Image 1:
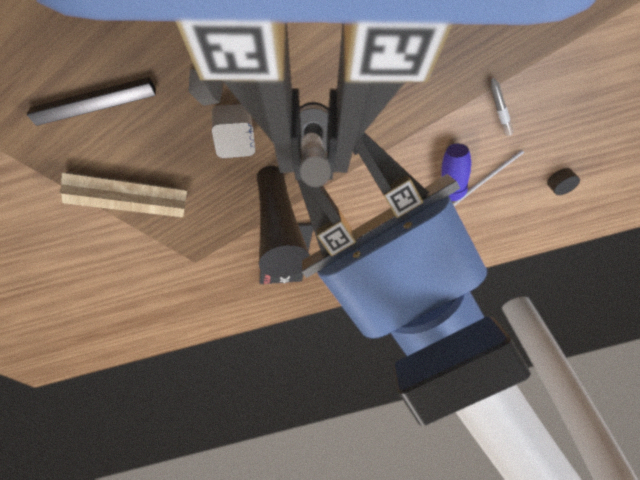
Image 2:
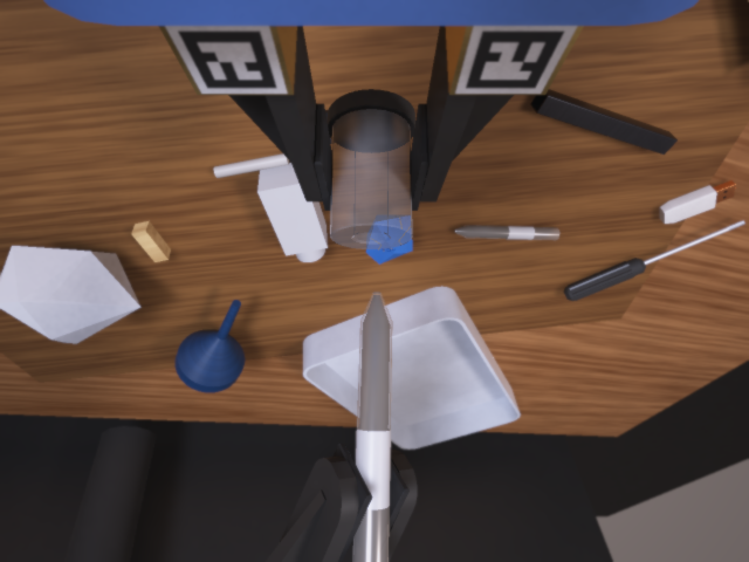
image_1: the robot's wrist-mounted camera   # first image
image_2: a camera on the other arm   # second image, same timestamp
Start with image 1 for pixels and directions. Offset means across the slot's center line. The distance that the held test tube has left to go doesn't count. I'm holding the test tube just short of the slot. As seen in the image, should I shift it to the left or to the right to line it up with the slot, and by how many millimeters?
To the right, 1 mm

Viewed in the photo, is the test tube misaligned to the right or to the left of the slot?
Left

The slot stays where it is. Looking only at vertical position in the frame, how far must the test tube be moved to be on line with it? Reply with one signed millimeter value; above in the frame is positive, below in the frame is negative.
+2 mm
